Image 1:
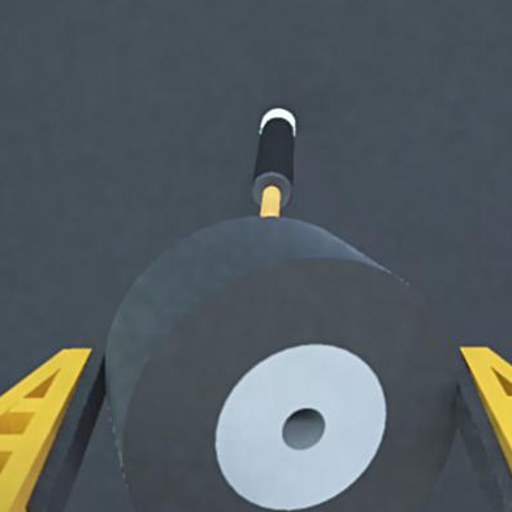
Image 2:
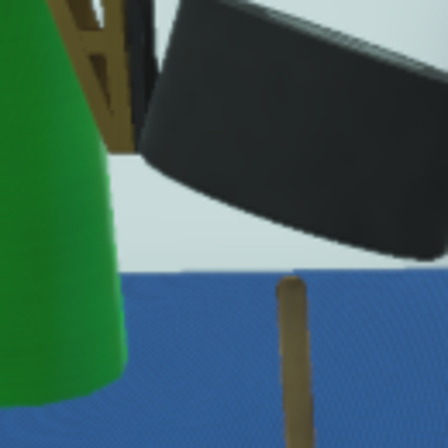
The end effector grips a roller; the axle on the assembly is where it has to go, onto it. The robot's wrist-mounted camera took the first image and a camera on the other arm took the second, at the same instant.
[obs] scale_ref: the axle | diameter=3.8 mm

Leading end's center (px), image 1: (252, 357)
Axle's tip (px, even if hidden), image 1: (256, 345)
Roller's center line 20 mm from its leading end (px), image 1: (303, 428)
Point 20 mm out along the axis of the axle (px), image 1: (248, 431)
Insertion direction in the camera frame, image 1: [0.01, -0.38, 0.93]
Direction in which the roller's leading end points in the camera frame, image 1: [-0.32, -0.24, 0.92]
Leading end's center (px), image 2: (293, 206)
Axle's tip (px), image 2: (290, 277)
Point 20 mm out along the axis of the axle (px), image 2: (281, 106)
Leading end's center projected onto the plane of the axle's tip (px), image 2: (296, 272)
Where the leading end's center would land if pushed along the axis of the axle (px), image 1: (256, 327)
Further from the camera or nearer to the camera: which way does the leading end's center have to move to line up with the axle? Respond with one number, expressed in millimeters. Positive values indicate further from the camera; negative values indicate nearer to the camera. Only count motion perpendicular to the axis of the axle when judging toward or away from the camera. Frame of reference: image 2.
-2.8
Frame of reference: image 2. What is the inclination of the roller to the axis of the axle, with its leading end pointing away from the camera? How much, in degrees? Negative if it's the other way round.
-2
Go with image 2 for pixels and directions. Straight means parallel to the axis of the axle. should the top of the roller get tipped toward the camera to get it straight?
yes
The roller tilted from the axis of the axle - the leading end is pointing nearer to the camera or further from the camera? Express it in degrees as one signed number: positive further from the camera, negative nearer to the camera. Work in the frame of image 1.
10
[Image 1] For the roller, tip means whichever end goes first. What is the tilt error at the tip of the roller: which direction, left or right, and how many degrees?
Left, 18°
